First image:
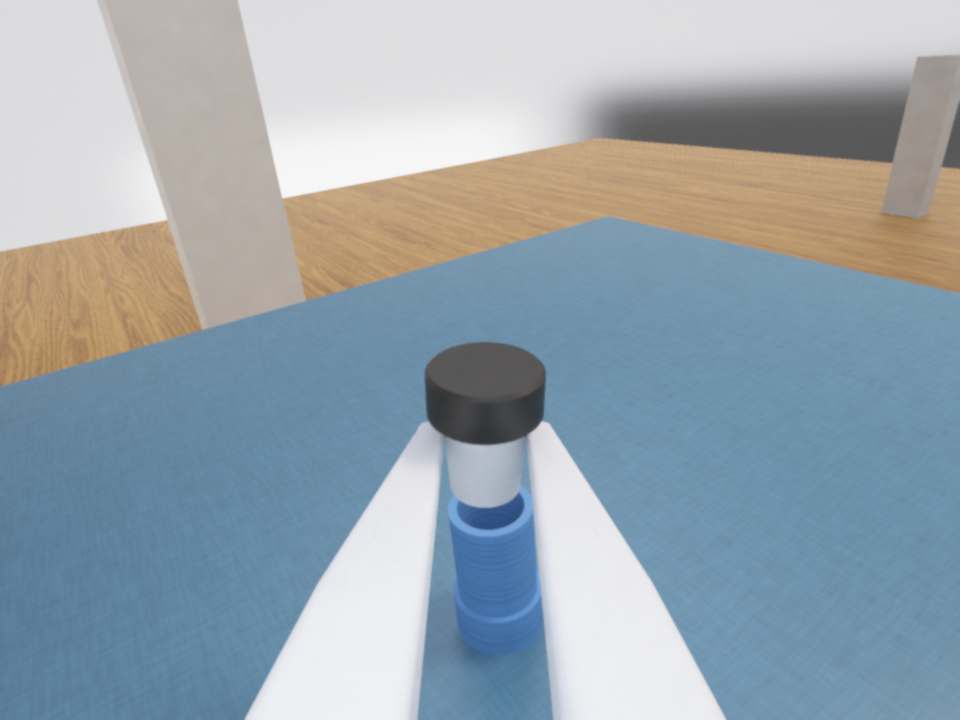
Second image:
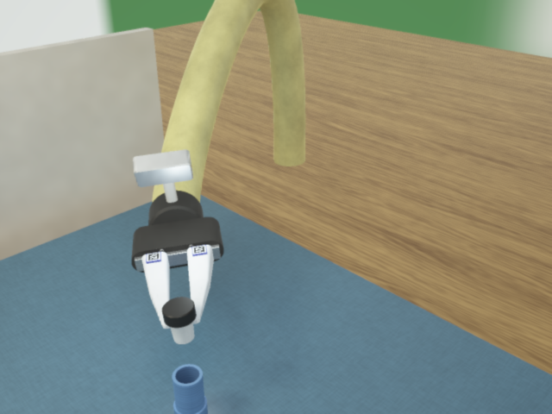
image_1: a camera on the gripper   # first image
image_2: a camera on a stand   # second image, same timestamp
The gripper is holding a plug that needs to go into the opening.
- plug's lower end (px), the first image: (485, 483)
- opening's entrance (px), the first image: (490, 505)
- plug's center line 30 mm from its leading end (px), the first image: (485, 396)
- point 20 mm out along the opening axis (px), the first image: (486, 459)
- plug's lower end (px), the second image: (184, 337)
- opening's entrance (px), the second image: (187, 374)
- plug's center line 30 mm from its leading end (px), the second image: (179, 313)
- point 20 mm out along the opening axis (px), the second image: (185, 359)
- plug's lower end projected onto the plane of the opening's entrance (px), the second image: (186, 358)
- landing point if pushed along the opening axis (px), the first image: (491, 555)
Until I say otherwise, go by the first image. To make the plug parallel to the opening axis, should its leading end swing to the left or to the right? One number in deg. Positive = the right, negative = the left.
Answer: 4
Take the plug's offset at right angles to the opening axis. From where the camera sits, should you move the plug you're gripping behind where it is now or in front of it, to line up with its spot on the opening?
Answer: Behind
